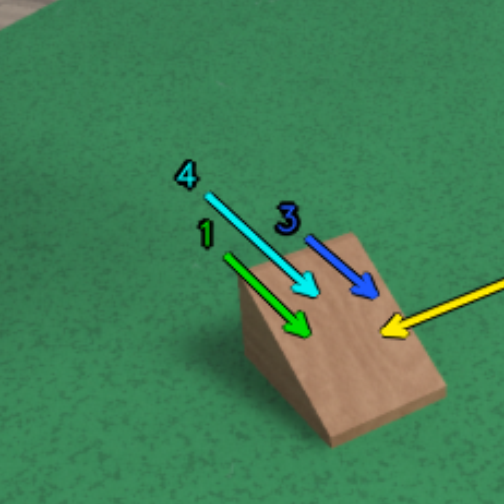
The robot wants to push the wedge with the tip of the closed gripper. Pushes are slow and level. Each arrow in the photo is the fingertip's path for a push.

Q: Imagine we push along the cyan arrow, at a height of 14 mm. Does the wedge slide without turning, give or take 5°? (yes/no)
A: yes
